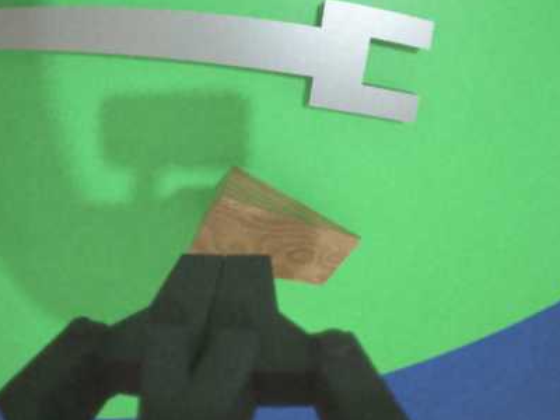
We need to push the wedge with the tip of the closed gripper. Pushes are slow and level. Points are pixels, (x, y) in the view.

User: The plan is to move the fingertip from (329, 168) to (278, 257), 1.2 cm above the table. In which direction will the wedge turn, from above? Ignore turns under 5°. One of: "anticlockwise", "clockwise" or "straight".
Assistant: clockwise

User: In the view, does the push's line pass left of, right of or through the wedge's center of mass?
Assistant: Right of it

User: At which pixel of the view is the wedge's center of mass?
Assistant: (261, 231)
